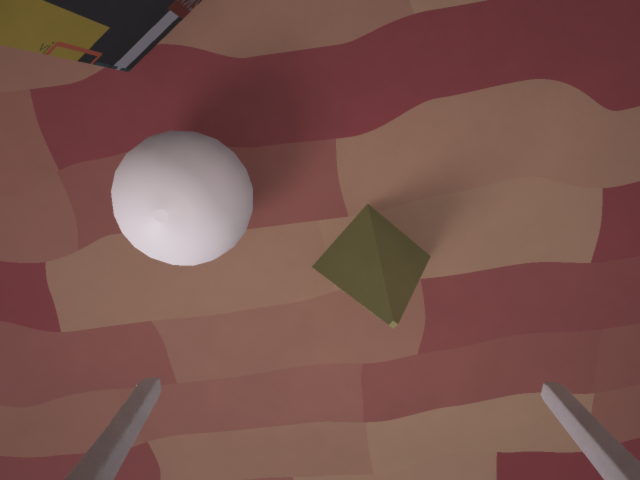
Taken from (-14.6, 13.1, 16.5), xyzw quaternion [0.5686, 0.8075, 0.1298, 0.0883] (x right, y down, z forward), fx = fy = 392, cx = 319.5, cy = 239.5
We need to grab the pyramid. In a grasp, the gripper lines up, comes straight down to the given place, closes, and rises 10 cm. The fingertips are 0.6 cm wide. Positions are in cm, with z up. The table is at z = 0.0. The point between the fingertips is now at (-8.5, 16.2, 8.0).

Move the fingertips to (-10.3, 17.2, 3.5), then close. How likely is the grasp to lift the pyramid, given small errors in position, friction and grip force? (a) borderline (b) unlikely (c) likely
b

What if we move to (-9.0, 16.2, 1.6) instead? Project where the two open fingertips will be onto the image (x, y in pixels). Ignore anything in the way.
(222, 273) and (463, 276)

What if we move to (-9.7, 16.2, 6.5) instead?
(188, 318) and (534, 322)
